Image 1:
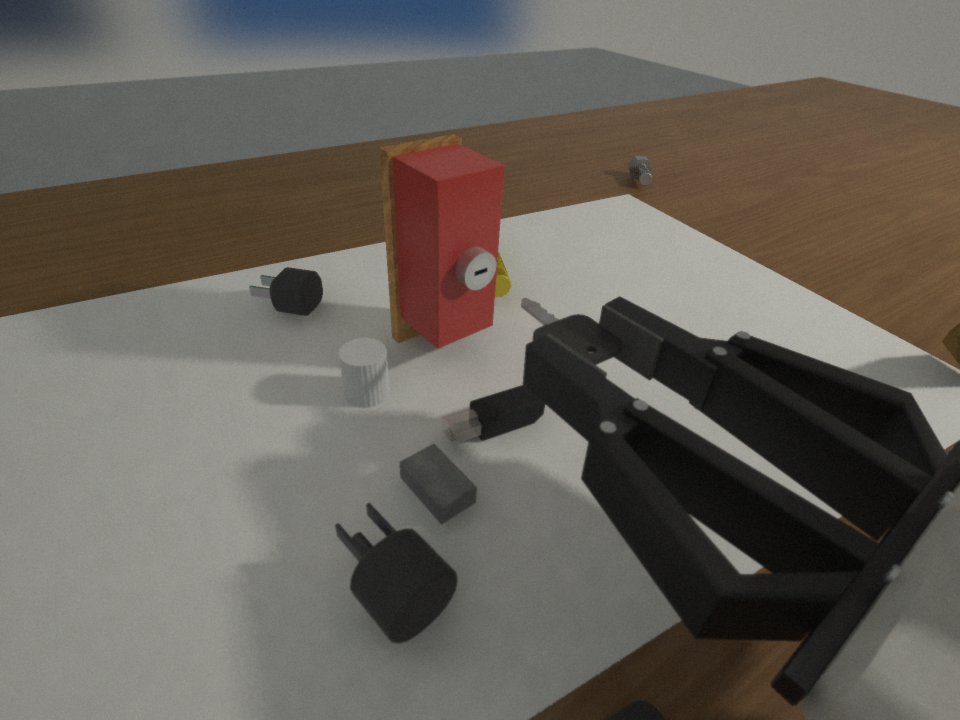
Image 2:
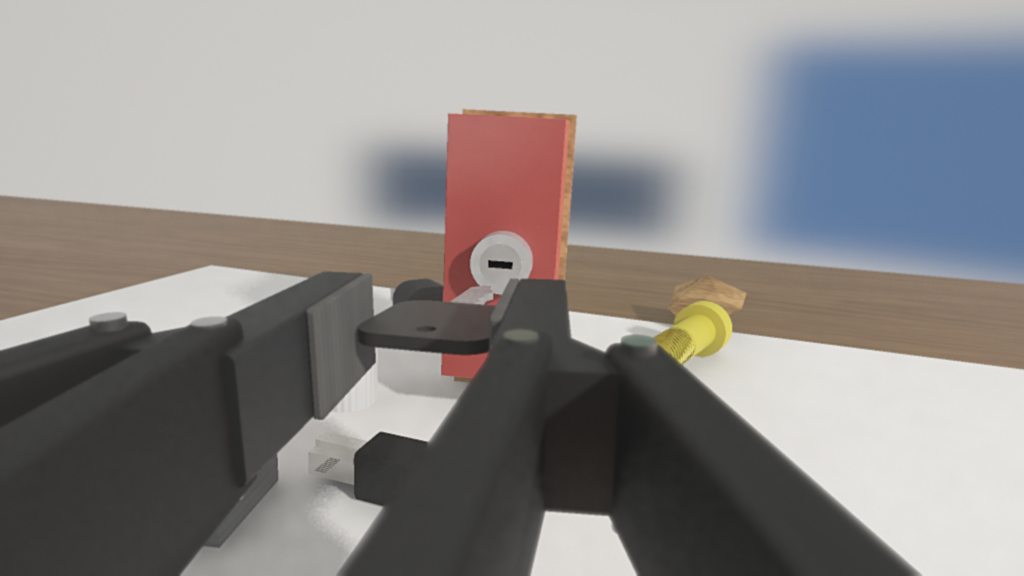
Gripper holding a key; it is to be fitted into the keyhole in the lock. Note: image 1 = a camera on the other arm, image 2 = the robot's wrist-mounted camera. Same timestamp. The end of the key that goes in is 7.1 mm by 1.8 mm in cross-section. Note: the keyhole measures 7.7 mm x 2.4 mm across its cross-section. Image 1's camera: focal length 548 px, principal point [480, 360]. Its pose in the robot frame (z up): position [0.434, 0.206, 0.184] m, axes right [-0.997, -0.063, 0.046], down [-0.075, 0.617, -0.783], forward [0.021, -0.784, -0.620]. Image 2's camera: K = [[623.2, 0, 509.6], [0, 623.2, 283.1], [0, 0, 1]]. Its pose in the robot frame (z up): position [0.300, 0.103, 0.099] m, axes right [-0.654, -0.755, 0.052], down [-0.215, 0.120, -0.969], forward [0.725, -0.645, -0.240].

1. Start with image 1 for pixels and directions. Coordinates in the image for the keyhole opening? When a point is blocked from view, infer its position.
[480, 271]
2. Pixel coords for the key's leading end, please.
[523, 299]
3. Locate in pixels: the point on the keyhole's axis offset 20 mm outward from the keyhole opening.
[508, 290]
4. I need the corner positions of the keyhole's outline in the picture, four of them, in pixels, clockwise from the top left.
[474, 271], [487, 267], [487, 271], [474, 276]
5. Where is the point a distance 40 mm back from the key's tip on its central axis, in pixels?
[583, 346]
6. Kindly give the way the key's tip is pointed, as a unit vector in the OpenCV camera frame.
[-0.53, -0.53, 0.67]
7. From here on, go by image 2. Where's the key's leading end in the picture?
[487, 289]
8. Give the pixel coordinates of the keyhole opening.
[500, 264]
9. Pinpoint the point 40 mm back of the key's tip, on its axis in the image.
[433, 330]
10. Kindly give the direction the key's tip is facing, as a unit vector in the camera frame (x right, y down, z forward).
[0.24, -0.20, 0.95]
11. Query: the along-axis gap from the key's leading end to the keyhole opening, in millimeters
29.3 mm
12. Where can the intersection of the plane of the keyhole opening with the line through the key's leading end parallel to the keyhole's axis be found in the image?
[502, 266]
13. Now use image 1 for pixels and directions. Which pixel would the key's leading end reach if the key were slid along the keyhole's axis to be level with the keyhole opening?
[481, 272]
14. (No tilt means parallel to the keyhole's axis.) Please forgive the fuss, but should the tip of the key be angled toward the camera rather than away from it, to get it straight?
Yes
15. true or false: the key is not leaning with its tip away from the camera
false
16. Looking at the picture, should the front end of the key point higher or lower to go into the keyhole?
lower
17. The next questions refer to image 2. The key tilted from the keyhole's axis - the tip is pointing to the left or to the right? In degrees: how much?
right, 7°
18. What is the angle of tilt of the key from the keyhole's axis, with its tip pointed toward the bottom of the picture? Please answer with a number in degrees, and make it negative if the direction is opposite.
2
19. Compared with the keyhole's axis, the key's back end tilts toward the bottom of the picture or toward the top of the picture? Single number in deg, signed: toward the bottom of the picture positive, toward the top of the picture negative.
-2
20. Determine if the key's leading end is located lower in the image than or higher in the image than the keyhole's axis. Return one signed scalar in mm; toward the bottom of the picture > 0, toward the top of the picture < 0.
0.5
